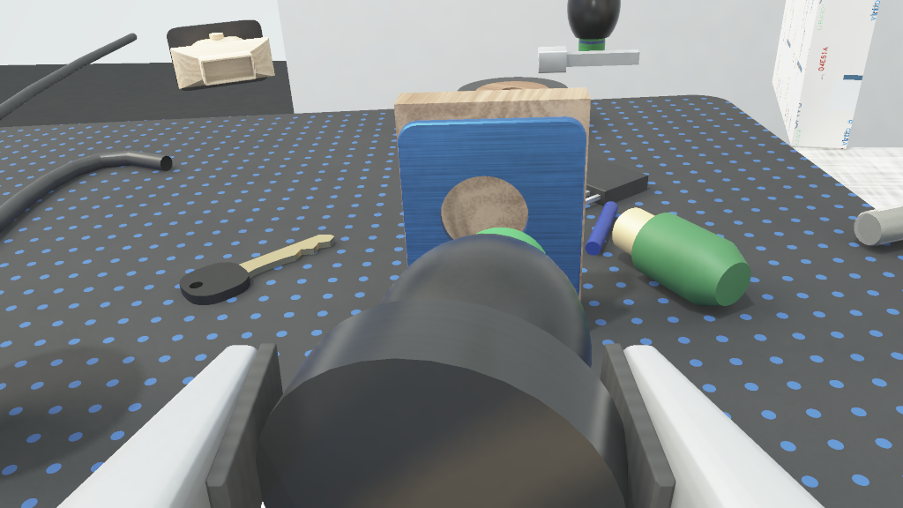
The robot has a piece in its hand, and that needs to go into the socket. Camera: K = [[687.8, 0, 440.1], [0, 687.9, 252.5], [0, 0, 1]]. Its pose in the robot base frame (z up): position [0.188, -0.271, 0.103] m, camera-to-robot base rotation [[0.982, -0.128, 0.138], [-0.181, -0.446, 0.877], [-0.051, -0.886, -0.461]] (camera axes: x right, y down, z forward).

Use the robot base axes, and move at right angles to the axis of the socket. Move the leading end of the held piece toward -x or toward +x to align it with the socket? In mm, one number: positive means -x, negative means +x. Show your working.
Move to the right ≈ -4.6 mm, along [0.97, -0.26, -0.04]
Move away from the viewer ≈ 2.3 mm, along [-0.04, 0.01, -1.00]
x: -4.6 × 0.97 + 2.3 × -0.04 = -4.6 mm
=> 4.6

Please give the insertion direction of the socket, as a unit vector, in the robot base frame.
[0.26, 0.97, 0.00]

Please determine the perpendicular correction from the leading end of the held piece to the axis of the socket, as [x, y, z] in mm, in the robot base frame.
[-4.5, 1.2, -2.2]

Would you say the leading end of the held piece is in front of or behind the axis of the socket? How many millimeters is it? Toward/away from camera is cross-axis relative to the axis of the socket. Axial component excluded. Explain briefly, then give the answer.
Tip at (504, 266), socket at (484, 217)
Gap along the axis ≈ 28.5 mm
Pushed straight in, it lands at (503, 208)
Its miss has a component of 9.0 px toward the viewer
Scale that way ≈ 3.85 px/mm
Offset = 9.0 / 3.85 = 2.3 mm
=> 2.3 mm in front

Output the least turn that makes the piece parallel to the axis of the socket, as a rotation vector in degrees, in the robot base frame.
[0, 0, 8]

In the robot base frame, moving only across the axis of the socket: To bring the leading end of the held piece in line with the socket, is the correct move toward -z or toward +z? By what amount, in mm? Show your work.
Move to the right ≈ -4.6 mm, along [0.97, -0.26, -0.04]
Move away from the viewer ≈ 2.3 mm, along [-0.04, 0.01, -1.00]
z: -4.6 × -0.04 + 2.3 × -1.0 = -2.1 mm
=> 2.1 mm -z

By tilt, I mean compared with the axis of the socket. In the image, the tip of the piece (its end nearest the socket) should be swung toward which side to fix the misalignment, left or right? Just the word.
left

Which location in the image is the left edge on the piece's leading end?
(461, 262)

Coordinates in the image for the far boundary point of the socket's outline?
(483, 256)

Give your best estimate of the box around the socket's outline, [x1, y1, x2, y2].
[440, 176, 528, 255]

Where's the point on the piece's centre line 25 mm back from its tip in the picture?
(483, 338)

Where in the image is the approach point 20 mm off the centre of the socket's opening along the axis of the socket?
(482, 256)

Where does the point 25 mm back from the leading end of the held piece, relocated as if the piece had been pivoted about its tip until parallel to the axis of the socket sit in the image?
(504, 338)
